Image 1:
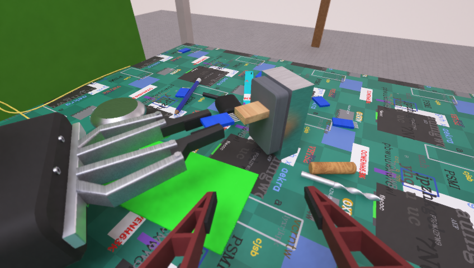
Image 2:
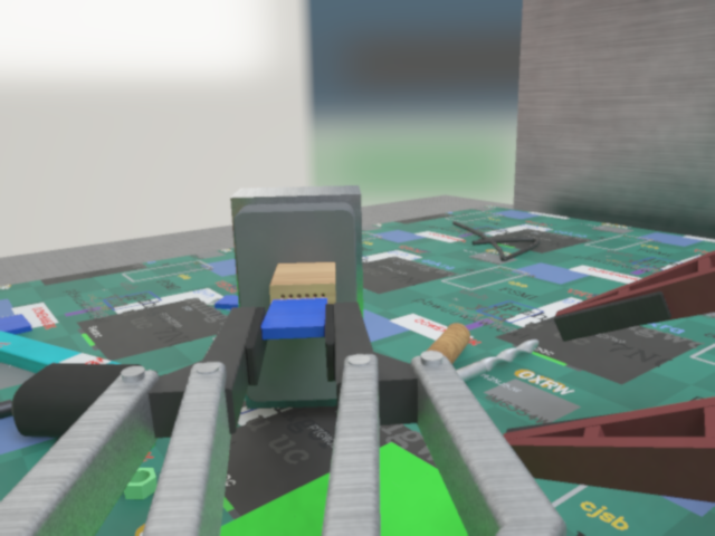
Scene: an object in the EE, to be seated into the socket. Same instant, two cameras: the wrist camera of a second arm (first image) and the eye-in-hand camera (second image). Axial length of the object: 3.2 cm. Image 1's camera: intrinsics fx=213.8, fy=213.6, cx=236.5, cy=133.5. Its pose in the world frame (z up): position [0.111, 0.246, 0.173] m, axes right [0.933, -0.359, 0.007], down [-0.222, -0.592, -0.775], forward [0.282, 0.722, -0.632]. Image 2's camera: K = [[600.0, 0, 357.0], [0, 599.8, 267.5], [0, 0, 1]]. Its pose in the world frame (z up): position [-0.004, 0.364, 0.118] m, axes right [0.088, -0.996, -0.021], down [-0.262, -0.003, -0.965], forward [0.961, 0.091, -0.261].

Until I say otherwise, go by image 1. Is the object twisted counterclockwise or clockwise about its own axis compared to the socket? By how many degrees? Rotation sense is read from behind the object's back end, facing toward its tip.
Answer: Counterclockwise, 1°
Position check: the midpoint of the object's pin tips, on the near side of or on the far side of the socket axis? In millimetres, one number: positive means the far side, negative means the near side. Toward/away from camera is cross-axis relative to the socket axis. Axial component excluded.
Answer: 0.1
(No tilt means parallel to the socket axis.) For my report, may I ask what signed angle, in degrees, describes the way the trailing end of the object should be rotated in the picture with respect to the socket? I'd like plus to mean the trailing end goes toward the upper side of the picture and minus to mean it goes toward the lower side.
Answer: -3°
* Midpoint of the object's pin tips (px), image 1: (236, 116)
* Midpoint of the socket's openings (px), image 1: (239, 116)
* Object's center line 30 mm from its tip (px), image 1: (205, 124)
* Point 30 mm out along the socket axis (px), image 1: (209, 124)
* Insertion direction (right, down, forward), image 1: [0.88, -0.29, 0.37]
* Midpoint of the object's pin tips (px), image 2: (301, 299)
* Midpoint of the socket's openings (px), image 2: (302, 296)
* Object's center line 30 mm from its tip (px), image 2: (293, 329)
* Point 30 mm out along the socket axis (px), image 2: (297, 330)
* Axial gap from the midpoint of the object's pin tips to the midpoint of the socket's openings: 3.3 mm
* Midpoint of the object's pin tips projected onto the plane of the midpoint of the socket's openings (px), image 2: (302, 295)
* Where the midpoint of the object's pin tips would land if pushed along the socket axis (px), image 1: (239, 115)
